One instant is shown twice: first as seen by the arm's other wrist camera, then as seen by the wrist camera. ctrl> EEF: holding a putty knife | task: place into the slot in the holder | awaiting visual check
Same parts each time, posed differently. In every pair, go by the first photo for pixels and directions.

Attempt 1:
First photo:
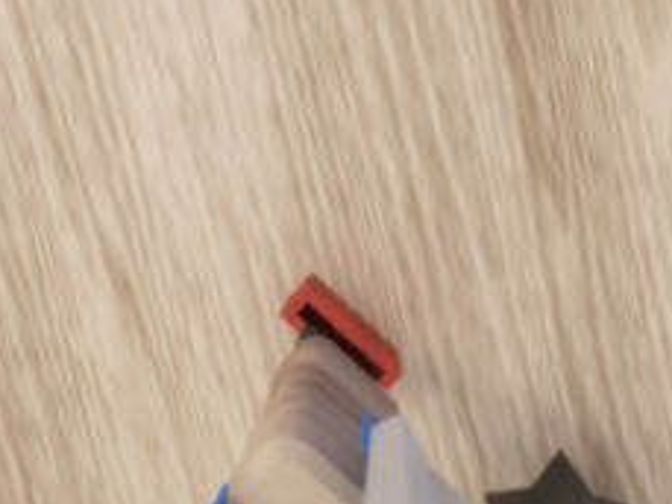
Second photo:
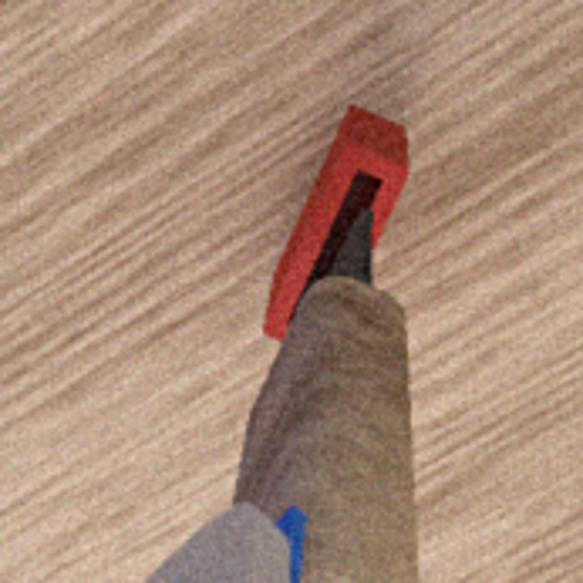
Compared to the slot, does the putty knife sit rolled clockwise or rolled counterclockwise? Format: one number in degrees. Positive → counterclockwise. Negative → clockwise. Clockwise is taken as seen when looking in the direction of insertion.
0
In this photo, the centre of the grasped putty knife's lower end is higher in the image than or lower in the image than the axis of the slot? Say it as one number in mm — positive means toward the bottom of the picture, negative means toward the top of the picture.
1
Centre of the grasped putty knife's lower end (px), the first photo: (343, 354)
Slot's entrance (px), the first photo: (341, 343)
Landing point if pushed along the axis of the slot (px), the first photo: (344, 346)

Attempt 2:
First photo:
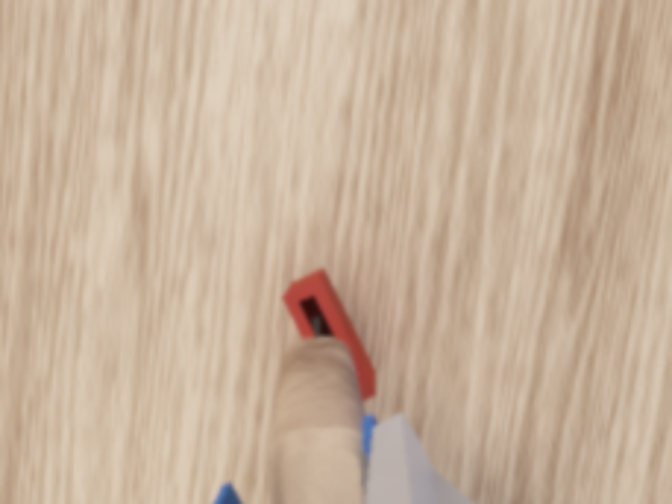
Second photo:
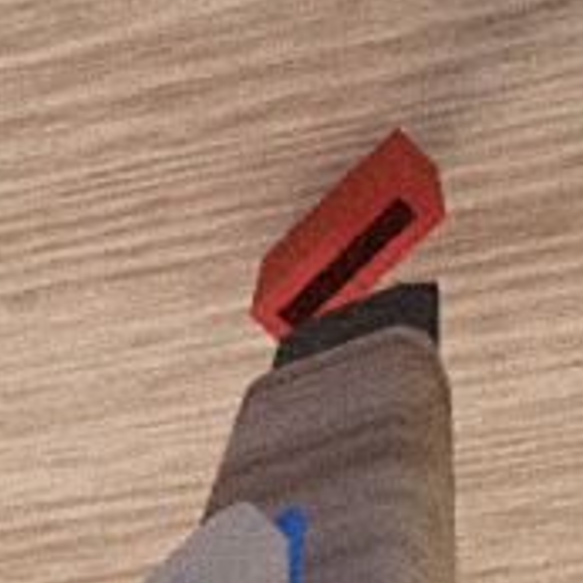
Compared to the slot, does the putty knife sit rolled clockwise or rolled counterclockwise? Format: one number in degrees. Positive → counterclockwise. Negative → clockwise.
-23
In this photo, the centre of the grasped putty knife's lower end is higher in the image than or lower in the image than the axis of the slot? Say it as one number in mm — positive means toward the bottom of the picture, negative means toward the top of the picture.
2
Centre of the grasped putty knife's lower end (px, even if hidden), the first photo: (319, 363)
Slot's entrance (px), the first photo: (329, 346)
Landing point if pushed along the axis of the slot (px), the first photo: (321, 353)

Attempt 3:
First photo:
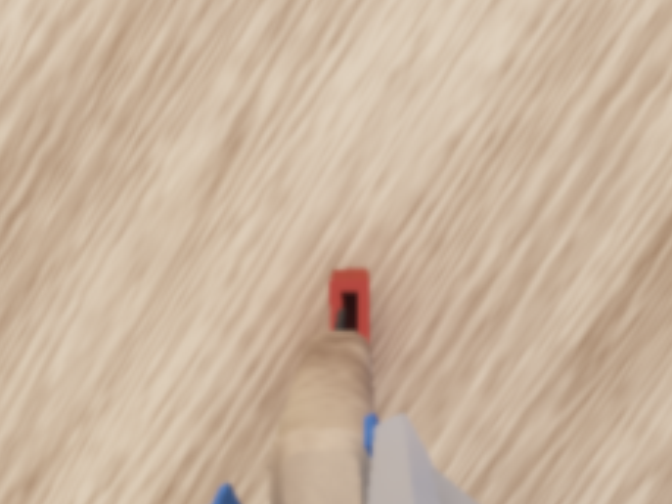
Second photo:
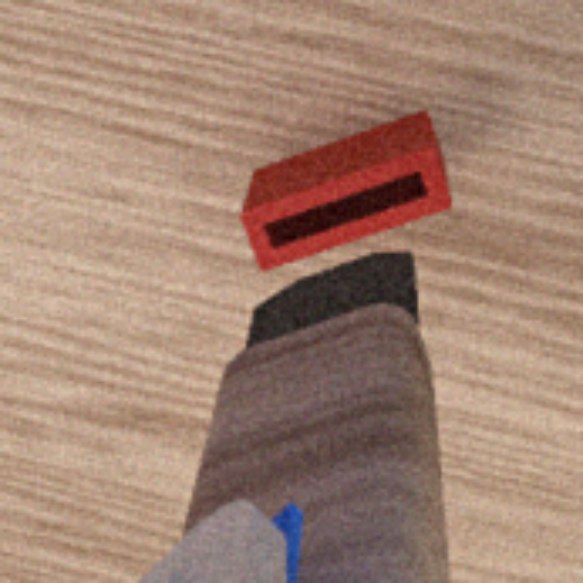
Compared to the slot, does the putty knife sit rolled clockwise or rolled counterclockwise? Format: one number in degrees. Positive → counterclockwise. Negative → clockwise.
1
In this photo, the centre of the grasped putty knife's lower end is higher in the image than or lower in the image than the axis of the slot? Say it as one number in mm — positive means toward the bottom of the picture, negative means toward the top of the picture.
-1
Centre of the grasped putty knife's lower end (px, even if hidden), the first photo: (343, 354)
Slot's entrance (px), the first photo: (350, 341)
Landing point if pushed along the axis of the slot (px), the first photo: (345, 336)

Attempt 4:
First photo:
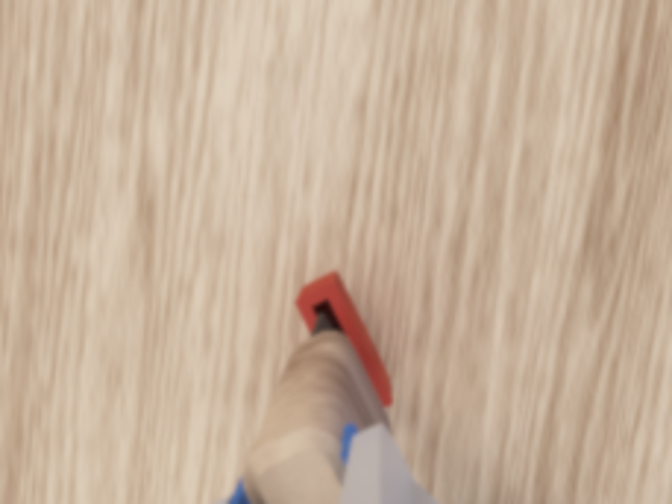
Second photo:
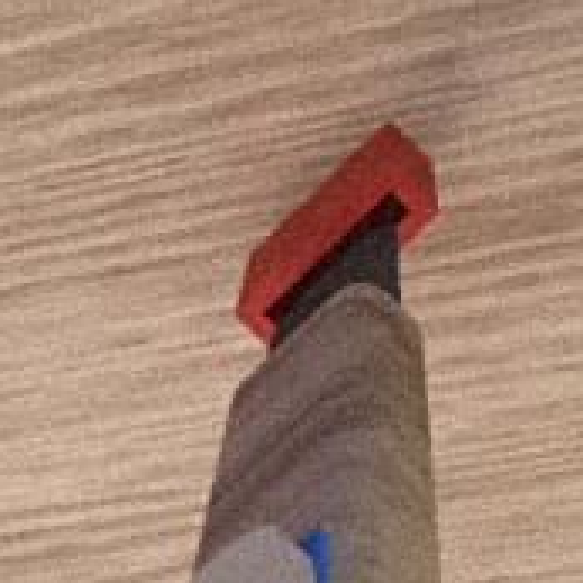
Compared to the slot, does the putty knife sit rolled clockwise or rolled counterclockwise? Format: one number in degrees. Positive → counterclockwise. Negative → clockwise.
0
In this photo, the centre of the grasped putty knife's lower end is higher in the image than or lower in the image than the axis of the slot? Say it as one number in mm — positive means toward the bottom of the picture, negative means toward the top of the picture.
0
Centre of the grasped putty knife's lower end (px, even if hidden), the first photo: (344, 354)
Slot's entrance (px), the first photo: (344, 352)
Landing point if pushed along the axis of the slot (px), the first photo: (344, 352)

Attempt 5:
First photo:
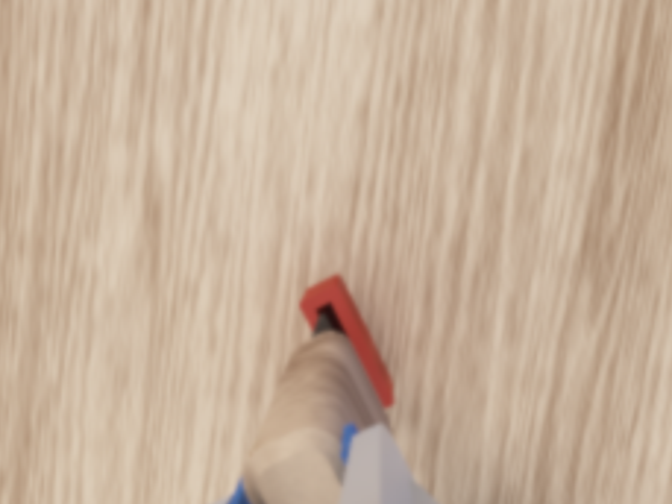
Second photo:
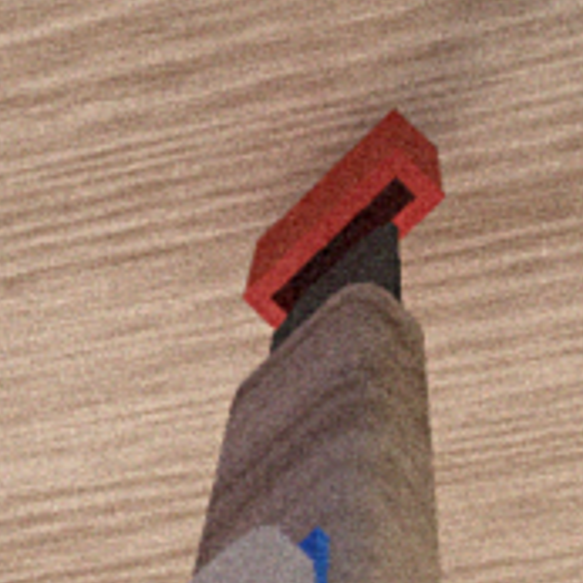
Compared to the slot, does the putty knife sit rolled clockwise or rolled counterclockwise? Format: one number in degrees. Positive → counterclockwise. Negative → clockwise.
0
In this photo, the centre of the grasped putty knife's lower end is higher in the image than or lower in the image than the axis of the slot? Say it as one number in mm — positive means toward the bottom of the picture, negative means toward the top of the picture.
-1
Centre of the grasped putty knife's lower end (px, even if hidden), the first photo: (344, 355)
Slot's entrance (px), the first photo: (347, 354)
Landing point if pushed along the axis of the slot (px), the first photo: (345, 350)
